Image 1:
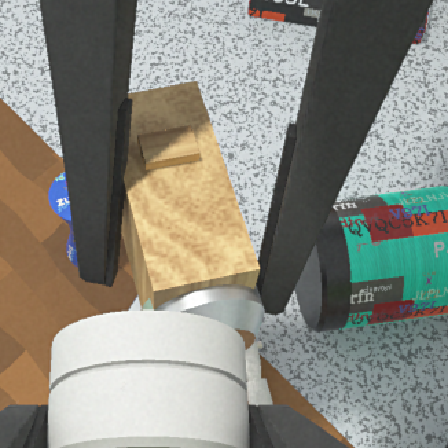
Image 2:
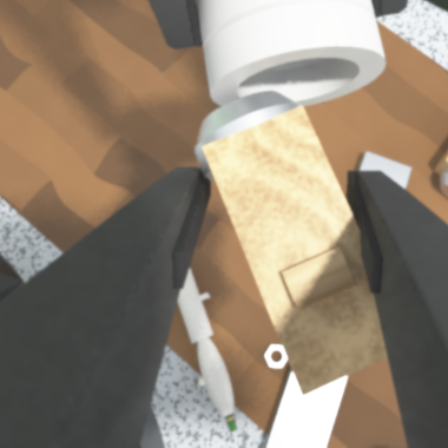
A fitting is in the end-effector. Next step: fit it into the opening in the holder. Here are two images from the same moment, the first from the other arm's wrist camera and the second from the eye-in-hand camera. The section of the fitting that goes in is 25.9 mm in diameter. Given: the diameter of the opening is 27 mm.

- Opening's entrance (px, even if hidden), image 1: [148, 349]
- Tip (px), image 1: [211, 349]
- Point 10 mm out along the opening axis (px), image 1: [148, 304]
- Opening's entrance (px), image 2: [298, 82]
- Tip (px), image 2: [240, 110]
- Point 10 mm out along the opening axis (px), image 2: [306, 126]
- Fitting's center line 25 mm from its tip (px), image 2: [285, 214]
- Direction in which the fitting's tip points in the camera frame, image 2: [-0.39, -0.89, 0.25]
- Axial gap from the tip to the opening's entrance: 2.3 mm
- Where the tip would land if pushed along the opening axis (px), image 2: [239, 100]
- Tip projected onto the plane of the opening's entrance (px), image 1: [212, 360]
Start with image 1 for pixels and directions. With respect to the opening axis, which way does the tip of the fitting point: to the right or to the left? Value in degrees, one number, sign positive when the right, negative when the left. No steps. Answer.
13
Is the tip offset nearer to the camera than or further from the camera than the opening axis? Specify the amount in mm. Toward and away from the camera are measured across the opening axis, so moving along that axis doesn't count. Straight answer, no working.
Further, 6.6 mm
